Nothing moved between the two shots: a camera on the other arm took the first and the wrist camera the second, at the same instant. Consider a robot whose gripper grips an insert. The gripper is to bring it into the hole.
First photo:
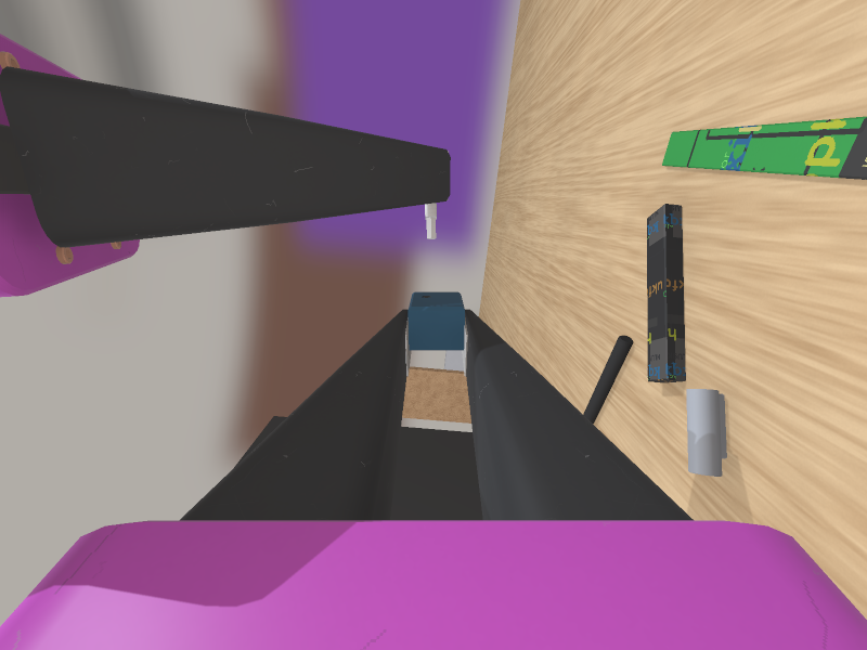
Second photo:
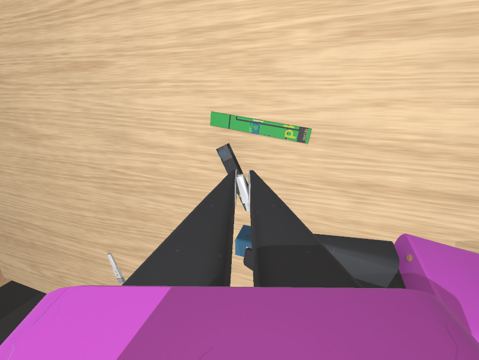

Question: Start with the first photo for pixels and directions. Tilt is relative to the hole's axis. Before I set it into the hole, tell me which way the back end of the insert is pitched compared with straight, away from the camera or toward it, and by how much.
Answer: Away from the camera by 15°

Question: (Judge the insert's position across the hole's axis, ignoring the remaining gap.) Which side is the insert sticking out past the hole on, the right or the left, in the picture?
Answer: right
